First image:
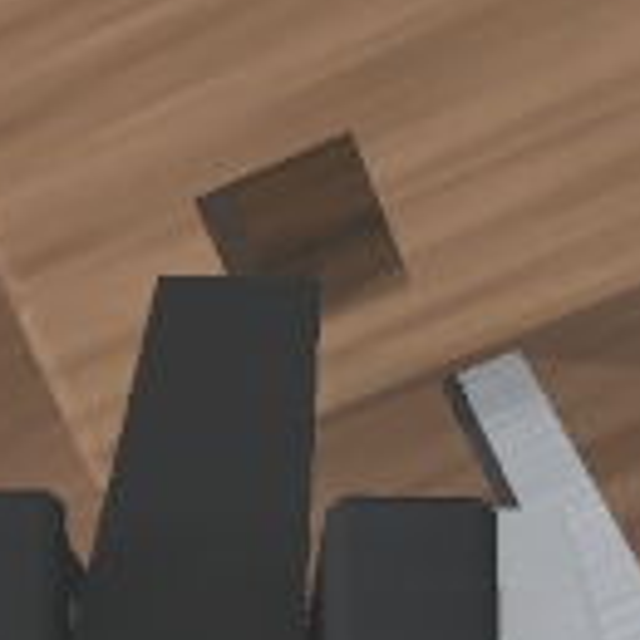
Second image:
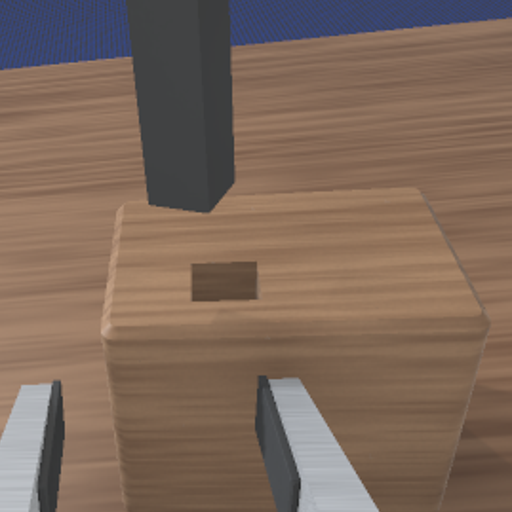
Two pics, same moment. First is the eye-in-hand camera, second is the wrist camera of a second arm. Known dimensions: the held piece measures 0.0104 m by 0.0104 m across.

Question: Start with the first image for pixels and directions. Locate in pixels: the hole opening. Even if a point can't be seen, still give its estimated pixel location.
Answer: [303, 242]
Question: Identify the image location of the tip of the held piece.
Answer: [236, 354]
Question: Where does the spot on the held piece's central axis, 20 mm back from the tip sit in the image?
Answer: [222, 461]
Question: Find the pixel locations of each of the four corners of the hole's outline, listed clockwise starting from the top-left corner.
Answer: [193, 198], [350, 130], [412, 284], [257, 349]
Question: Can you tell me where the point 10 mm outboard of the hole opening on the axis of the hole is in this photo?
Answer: [305, 280]
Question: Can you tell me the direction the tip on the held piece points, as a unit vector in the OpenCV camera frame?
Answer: [0.10, -0.46, 0.88]
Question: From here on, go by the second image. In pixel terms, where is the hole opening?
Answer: [225, 280]
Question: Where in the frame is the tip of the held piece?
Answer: [192, 194]
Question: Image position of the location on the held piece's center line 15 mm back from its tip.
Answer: [185, 104]
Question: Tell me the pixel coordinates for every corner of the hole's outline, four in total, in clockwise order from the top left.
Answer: [190, 263], [257, 261], [262, 299], [191, 301]
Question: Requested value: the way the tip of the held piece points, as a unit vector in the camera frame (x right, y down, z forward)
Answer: [0.13, 0.78, 0.61]
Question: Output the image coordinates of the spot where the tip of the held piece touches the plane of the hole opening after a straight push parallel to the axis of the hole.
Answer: [194, 284]
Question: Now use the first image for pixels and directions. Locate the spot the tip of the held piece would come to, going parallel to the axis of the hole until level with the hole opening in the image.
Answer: [238, 281]
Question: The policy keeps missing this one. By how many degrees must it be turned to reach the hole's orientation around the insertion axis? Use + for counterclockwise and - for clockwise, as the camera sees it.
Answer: 25°
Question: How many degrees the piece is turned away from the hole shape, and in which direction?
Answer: 25° clockwise
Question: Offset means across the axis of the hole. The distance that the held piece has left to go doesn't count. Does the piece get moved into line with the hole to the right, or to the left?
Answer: right
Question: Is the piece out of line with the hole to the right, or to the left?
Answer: left
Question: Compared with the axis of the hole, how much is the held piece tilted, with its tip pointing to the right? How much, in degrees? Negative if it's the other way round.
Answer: 2
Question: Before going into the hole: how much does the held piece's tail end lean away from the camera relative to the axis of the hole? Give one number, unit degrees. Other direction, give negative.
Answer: 1
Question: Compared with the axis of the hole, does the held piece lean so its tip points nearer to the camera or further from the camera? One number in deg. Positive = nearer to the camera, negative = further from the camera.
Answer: 1
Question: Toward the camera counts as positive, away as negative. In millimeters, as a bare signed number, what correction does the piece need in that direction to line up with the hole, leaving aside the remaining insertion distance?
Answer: 2.6
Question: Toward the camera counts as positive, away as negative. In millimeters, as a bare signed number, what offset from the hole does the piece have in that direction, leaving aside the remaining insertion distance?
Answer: -2.6
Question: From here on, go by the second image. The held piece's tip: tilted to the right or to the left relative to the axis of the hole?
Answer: right
